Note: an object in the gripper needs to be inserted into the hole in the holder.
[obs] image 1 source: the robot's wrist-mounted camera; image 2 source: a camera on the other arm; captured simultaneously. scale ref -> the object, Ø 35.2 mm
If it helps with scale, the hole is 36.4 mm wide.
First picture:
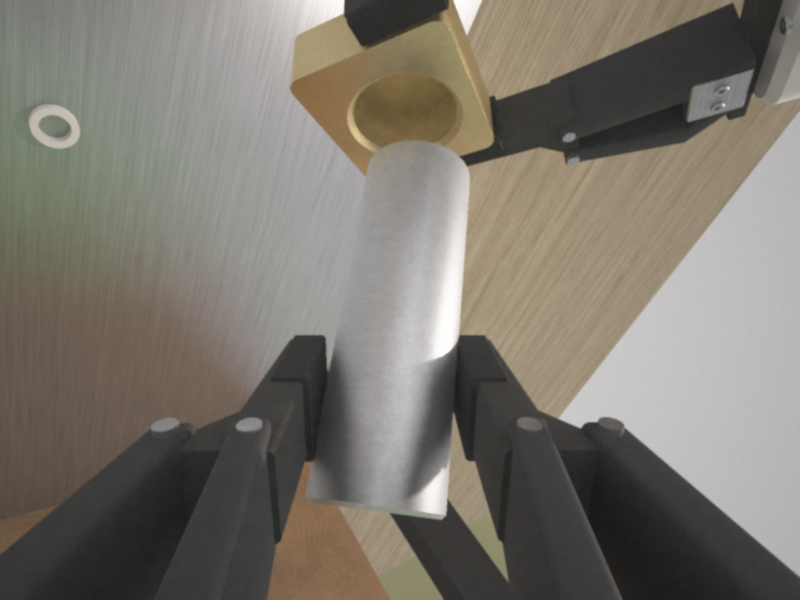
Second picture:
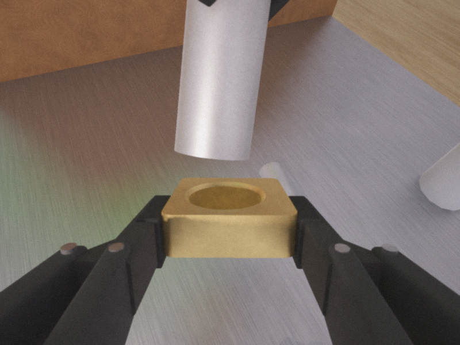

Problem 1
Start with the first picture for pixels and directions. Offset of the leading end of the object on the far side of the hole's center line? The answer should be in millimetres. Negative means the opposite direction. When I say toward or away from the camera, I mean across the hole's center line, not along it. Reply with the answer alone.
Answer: 5

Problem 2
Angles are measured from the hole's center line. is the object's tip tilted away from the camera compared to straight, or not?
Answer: yes

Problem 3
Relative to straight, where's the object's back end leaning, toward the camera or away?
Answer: It's leaning toward the camera.

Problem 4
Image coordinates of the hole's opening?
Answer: (405, 120)

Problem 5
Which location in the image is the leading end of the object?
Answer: (418, 178)

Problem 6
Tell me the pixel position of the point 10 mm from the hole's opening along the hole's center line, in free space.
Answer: (405, 144)

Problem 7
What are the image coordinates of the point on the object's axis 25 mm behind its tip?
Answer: (410, 239)

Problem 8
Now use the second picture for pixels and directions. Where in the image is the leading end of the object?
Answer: (212, 153)

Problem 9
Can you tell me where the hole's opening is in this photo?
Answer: (225, 193)

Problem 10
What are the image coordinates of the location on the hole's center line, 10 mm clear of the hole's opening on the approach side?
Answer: (225, 174)

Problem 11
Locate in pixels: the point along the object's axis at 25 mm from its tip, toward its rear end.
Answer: (218, 99)

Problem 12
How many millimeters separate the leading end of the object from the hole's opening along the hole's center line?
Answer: 21 mm

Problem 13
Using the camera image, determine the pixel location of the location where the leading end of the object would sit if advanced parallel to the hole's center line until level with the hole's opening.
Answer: (212, 194)

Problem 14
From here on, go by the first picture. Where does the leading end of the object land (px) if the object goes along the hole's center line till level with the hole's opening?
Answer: (416, 130)
